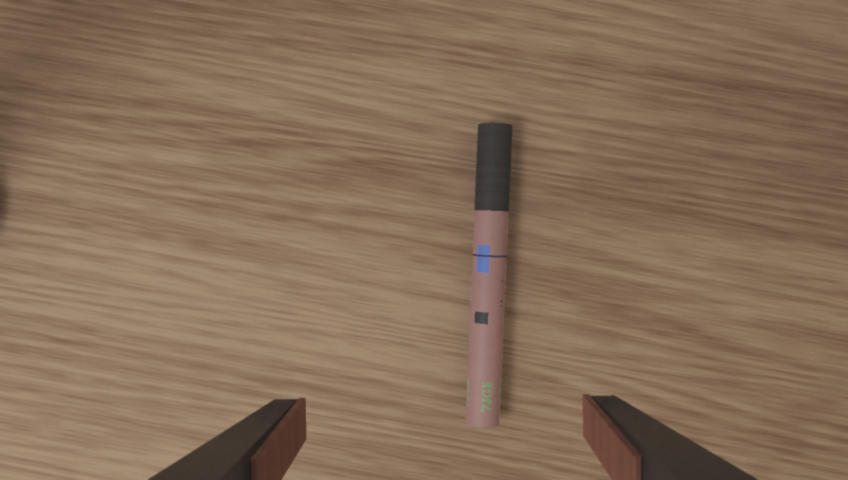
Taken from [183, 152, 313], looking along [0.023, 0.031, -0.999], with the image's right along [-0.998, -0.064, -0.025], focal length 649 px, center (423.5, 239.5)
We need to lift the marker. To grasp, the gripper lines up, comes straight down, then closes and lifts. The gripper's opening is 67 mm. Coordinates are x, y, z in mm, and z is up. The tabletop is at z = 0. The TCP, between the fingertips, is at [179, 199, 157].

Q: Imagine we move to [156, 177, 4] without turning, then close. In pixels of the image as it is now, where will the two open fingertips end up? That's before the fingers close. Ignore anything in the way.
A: [423, 278] and [563, 276]

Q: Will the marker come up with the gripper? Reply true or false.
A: true

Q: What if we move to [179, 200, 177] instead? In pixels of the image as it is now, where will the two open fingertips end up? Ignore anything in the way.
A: [287, 449] and [602, 446]

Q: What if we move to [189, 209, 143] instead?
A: [278, 438] and [530, 436]

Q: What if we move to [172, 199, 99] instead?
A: [363, 366] and [565, 364]

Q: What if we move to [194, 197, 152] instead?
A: [251, 398] and [517, 395]

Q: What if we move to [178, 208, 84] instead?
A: [350, 380] and [538, 378]

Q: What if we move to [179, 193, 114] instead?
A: [336, 358] and [553, 355]
